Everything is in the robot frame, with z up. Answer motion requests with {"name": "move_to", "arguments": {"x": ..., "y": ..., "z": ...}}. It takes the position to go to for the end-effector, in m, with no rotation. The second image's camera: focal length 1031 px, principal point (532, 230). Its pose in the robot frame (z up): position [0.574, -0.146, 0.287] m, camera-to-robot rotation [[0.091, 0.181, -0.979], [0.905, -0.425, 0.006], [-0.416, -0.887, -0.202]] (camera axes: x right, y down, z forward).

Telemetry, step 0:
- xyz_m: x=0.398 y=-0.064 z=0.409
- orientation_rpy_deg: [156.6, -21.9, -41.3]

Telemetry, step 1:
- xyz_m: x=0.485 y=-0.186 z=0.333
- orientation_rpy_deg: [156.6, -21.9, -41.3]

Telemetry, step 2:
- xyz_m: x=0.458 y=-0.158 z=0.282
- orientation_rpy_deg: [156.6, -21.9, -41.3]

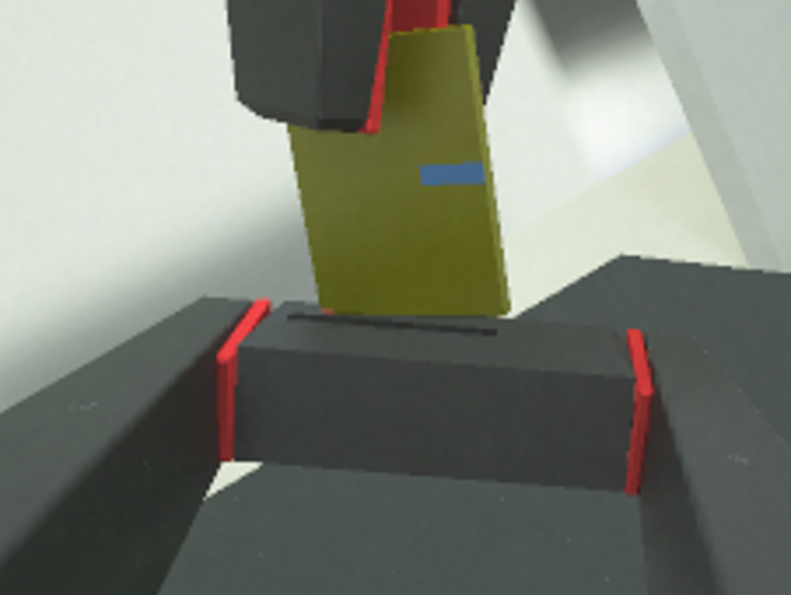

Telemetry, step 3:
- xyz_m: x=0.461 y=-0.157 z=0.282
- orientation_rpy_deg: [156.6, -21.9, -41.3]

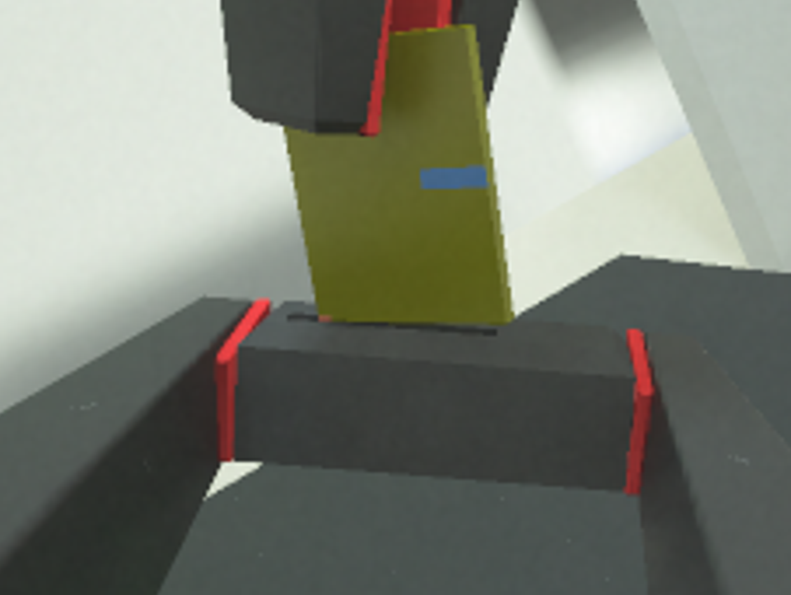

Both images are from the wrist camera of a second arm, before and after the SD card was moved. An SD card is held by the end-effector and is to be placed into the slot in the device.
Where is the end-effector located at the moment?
x=0.461 y=-0.157 z=0.282
